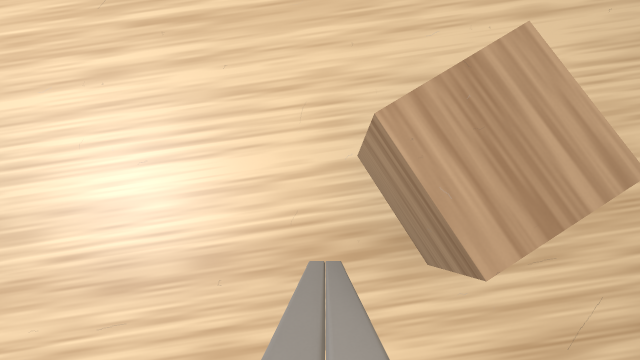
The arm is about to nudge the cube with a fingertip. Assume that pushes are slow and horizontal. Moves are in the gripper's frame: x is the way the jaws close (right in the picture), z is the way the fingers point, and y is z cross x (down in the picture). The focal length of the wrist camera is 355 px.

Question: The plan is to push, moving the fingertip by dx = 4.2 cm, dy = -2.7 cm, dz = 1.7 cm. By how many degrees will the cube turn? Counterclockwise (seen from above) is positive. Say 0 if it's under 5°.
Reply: 0

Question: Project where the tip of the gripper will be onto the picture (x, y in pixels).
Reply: (431, 189)

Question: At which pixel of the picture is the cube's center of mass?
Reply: (469, 163)
